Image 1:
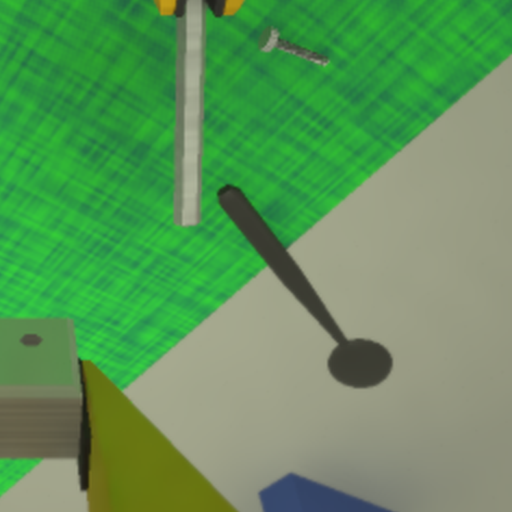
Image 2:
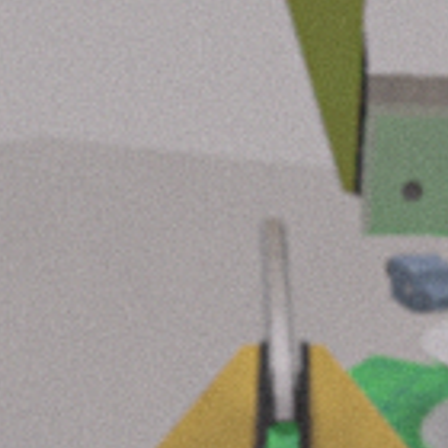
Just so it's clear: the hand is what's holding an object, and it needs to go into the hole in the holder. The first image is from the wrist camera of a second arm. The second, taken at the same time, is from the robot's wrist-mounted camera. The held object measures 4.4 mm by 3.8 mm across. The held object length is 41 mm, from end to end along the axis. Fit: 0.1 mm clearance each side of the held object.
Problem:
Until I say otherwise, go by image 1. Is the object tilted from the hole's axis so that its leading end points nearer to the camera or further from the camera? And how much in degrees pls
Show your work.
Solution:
If it were straight, the object would be seen about 65° from end-on
It's seen about 79° from end-on
Its back end leans 79 - 65 = 14° further from the camera, so its leading end points nearer to the camera
Answer: 14° nearer
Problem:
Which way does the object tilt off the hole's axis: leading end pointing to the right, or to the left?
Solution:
right
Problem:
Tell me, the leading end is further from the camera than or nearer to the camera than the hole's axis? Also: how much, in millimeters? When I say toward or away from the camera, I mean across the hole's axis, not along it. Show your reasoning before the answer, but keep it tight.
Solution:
Image 1: leading end at [186, 224], hole at [31, 340]
Image 2: leading end at [272, 225], hole at [412, 191]
Let g be the gap along the axis, d the offset away from image 1's camera, and s the offset to the right in image 1
s ≈ 25.7 mm
In image 1 it looks 19.3 mm out along the axis: 0.83 g + 0.55 d - 0.06 s = 19.3
In image 2 it looks 1.2 mm out along the axis: 0.45 g + 0.83 d - 0.31 s = 1.2
Solving: g = 27.8 mm, d = -4.0 mm
Answer: 4.0 mm nearer
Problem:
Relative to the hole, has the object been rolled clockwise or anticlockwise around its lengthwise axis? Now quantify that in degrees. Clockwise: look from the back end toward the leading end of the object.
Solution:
Unclear from this view: somewhere between 14° clockwise and 21° anticlockwise. I'd look again from closer, or from another side.
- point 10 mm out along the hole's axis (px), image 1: [31, 294]
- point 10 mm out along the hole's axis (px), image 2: [416, 217]
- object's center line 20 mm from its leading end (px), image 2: [278, 317]
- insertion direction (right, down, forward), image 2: [-0.03, -0.57, 0.82]
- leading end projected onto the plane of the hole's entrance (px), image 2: [275, 152]
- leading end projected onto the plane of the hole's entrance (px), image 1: [167, 361]
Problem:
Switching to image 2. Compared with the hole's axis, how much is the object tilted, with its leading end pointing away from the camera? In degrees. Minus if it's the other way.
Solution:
-15
